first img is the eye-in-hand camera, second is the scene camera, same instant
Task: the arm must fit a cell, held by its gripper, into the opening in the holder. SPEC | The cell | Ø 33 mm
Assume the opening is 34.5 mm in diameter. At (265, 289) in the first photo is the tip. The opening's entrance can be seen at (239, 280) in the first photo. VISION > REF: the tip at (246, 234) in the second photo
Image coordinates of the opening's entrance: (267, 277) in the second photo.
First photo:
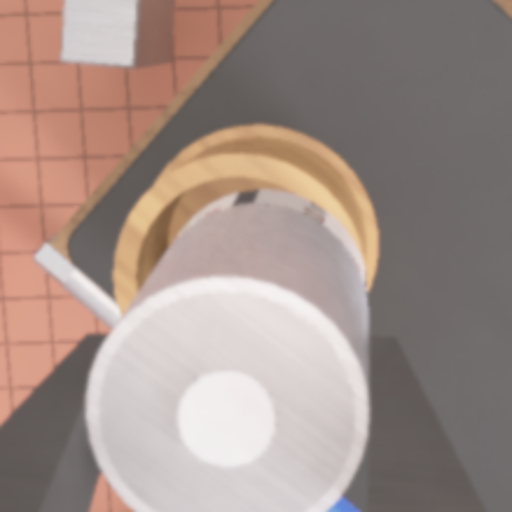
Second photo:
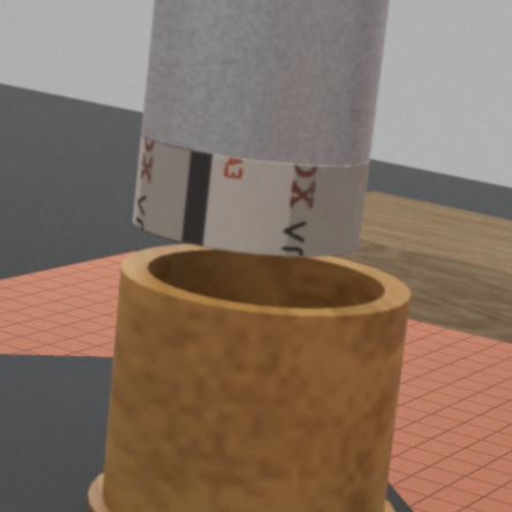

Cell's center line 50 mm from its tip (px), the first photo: (236, 386)
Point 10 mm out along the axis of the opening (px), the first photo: (233, 292)
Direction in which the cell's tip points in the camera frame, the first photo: [0.01, -0.23, 0.97]
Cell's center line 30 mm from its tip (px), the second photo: (269, 27)
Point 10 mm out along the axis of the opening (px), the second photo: (274, 209)
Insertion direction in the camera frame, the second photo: [-0.12, 0.96, 0.24]
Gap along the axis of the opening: 5.3 mm
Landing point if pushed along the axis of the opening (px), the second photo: (242, 270)
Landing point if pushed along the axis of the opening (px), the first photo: (267, 283)
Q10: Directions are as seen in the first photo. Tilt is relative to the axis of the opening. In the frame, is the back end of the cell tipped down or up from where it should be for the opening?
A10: down
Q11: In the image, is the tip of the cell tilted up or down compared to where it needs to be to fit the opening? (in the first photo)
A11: up
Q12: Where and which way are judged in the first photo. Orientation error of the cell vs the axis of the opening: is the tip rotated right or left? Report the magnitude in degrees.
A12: Left, 1 degree
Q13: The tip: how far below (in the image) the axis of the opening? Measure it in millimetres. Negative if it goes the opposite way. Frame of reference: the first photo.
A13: 0.5
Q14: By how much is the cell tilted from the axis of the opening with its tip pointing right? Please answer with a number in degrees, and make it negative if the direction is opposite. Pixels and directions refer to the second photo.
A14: -1
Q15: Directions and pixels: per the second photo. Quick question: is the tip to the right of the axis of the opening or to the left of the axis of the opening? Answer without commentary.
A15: Left
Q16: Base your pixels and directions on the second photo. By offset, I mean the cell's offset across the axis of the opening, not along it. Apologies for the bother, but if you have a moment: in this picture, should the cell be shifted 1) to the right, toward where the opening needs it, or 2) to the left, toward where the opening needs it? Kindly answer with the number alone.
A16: 1
